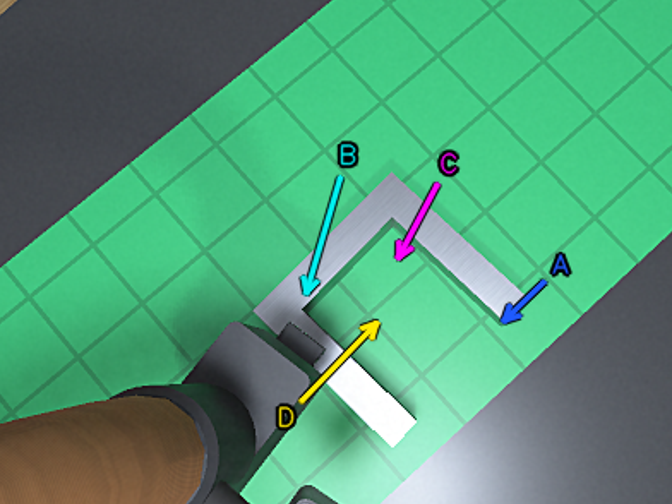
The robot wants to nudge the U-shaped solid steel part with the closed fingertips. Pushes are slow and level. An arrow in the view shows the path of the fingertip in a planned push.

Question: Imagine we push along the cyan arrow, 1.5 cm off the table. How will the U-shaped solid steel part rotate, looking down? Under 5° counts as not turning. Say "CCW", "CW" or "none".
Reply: CCW
